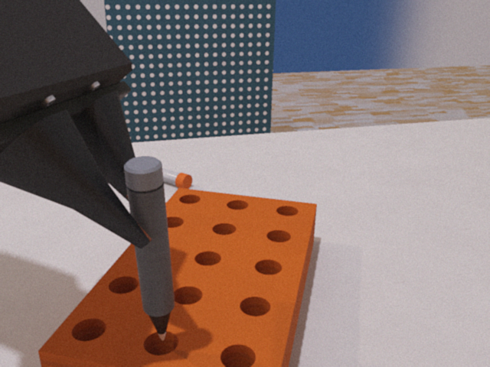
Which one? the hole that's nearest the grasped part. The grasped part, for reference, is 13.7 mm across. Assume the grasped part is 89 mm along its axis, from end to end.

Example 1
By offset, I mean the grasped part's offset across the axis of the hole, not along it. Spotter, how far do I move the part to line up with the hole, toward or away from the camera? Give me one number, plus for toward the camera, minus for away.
-3.7 mm
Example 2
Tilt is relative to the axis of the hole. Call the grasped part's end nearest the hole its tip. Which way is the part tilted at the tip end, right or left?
Right
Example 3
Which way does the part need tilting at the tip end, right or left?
Left
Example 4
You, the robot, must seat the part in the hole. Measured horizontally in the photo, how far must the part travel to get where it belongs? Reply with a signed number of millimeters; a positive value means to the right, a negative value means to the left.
-0.8 mm
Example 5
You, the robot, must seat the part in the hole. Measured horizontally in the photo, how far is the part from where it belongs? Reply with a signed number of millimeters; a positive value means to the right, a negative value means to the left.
+0.8 mm
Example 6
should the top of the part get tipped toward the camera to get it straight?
no
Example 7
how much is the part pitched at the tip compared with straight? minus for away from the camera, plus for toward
-4°
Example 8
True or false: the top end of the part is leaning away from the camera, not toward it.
False
